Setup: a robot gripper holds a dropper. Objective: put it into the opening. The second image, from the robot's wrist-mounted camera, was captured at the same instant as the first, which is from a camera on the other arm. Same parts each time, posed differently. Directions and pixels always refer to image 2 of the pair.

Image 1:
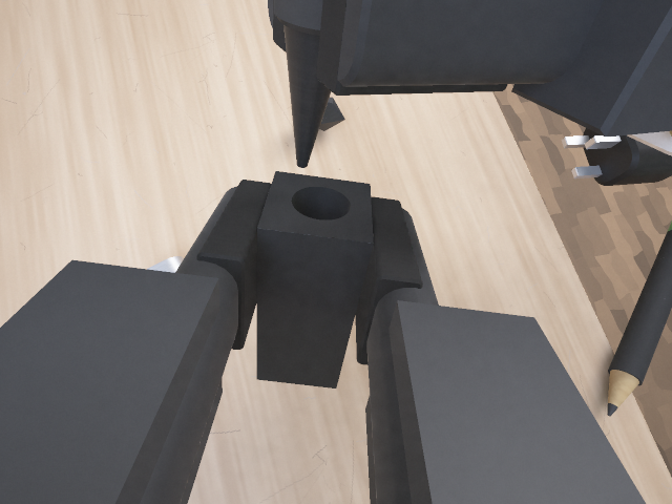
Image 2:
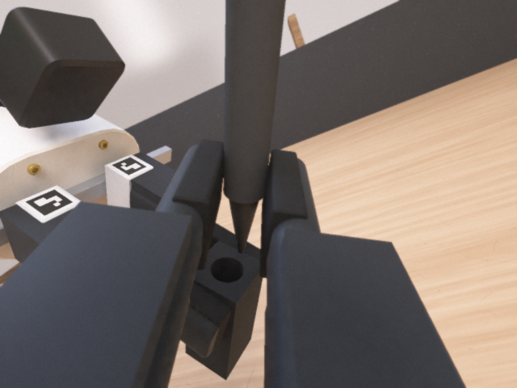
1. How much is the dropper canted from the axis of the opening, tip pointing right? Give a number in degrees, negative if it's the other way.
3

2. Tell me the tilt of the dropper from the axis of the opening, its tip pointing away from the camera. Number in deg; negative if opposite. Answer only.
0

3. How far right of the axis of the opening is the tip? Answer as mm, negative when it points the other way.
4.6

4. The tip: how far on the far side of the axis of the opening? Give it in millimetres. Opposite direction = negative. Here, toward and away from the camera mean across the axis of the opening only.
3.4
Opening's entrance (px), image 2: (227, 269)
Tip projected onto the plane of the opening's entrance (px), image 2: (239, 264)
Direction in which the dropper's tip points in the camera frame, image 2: [-0.07, 0.84, 0.55]

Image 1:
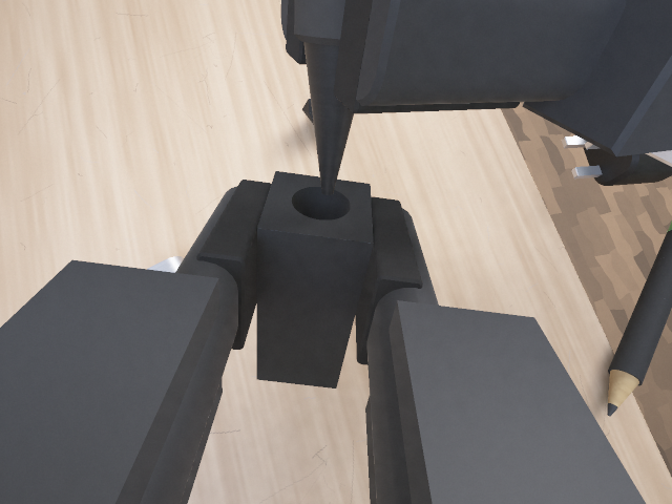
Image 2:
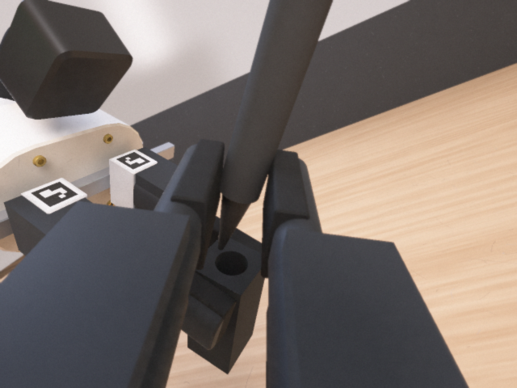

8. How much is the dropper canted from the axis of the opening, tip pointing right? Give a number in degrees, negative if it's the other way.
-9

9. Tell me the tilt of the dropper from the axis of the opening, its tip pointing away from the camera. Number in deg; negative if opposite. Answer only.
1

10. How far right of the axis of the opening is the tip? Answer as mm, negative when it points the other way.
-5.0

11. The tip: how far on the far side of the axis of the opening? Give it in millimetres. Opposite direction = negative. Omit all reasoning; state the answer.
1.6
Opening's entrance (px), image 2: (231, 262)
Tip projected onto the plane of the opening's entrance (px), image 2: (219, 258)
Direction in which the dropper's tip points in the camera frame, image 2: [-0.29, 0.80, 0.53]
